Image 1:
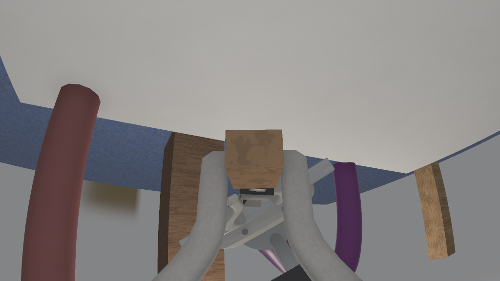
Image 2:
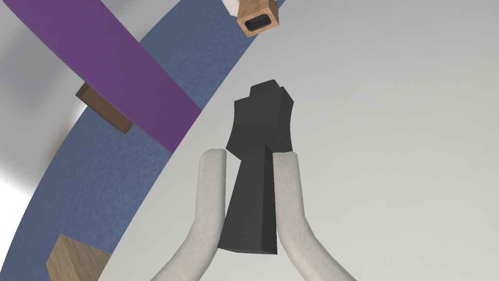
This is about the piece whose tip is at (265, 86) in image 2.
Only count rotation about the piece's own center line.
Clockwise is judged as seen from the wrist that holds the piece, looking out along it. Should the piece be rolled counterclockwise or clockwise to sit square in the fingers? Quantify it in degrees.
Clockwise, 31°
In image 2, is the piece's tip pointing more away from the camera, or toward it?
Away
